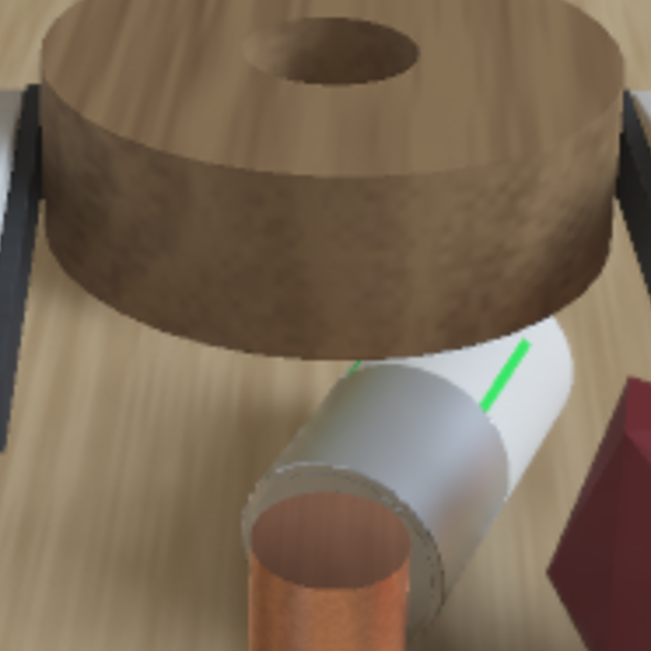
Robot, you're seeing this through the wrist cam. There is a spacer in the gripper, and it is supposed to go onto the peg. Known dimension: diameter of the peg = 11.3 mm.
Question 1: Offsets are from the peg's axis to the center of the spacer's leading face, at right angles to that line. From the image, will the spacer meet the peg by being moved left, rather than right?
No
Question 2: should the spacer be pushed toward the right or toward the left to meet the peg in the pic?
toward the right
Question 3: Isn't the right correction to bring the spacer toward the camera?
Yes
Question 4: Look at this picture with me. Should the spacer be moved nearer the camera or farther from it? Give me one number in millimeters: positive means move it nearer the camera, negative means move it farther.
+6.7 mm
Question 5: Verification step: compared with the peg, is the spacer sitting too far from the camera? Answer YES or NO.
YES
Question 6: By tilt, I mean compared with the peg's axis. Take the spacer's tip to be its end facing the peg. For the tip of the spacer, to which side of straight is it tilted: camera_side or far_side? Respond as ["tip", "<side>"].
["tip", "camera_side"]
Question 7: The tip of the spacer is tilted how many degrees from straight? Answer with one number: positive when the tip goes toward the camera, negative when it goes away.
+2°
